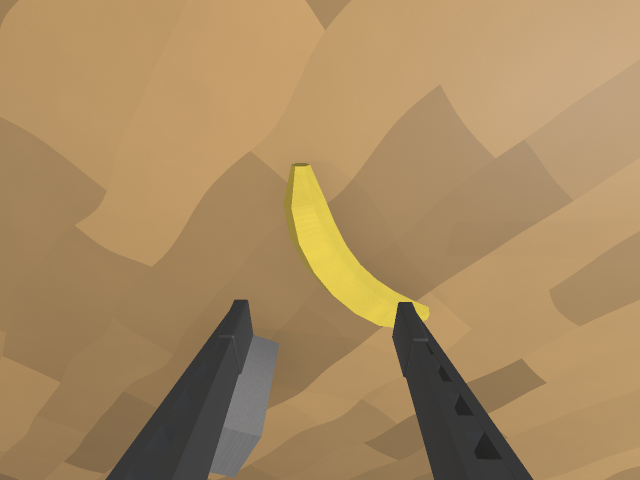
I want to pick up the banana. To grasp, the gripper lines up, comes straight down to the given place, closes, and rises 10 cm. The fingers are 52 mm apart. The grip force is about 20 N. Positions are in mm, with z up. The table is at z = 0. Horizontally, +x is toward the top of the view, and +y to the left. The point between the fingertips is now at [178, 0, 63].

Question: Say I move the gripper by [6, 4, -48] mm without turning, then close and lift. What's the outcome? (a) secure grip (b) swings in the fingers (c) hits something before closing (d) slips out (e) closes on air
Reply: d

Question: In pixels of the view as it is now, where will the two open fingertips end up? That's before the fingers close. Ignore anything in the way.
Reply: [265, 241] and [366, 242]

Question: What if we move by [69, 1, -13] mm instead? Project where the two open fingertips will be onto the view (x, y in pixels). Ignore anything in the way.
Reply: [230, 103] and [413, 103]

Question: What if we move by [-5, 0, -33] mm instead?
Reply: [269, 276] and [377, 278]

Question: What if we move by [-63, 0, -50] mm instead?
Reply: [282, 335] and [363, 337]

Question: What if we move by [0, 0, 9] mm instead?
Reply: [244, 337] and [401, 339]

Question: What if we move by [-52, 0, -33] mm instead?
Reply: [276, 345] and [369, 347]

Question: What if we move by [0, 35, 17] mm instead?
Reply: [124, 355] and [291, 358]

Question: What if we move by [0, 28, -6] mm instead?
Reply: [182, 306] and [318, 308]
